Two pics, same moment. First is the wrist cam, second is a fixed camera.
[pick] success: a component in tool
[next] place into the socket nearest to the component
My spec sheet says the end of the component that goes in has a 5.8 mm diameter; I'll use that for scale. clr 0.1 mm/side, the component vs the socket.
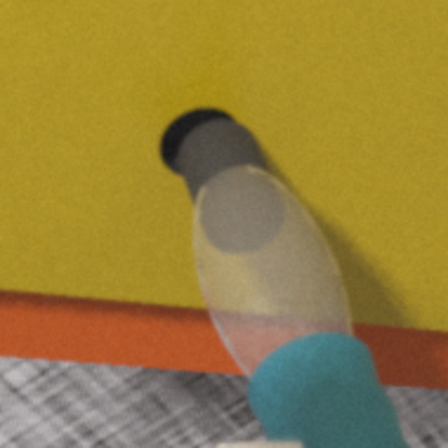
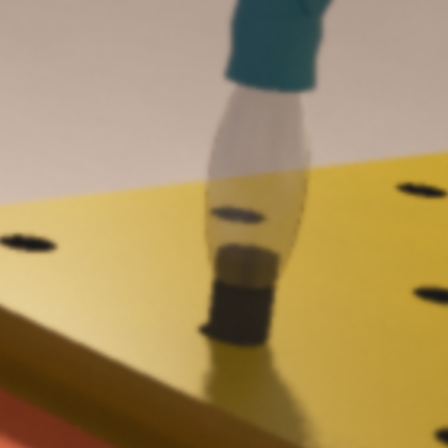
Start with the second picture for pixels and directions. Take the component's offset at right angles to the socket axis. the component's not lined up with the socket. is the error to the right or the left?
to the right

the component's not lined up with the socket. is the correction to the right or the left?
to the left

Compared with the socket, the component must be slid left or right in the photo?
Left

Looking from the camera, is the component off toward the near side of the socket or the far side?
Near side
